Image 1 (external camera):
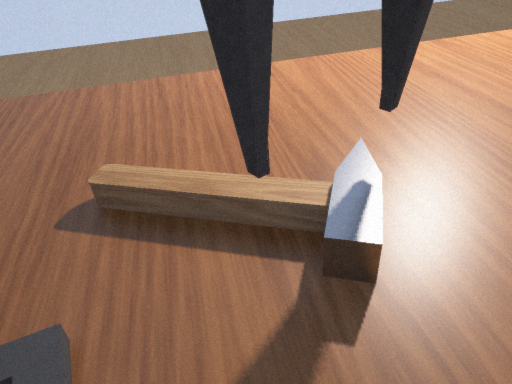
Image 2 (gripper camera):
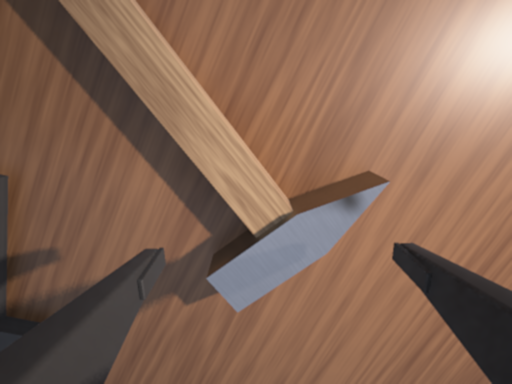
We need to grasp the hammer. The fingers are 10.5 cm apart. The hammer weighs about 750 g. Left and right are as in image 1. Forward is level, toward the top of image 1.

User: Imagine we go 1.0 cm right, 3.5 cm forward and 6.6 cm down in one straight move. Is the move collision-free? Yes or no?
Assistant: No
